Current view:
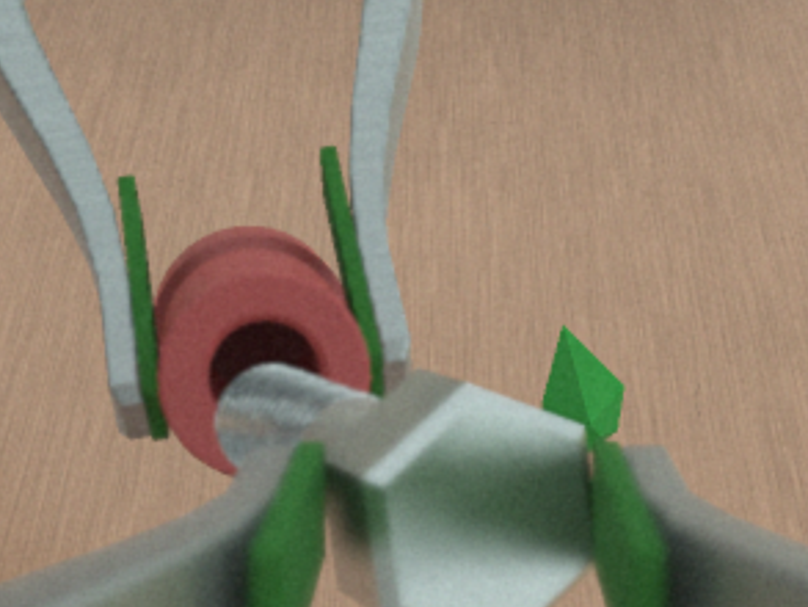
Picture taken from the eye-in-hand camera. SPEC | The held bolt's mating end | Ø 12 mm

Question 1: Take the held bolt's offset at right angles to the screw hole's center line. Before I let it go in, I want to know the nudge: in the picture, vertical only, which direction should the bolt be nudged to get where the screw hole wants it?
Up

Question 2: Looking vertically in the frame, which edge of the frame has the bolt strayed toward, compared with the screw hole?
The bottom edge

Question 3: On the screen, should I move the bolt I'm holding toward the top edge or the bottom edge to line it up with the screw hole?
top

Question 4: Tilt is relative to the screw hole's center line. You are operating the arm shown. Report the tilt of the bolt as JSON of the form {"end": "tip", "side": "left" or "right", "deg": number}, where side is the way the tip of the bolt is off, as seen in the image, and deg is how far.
{"end": "tip", "side": "left", "deg": 15}
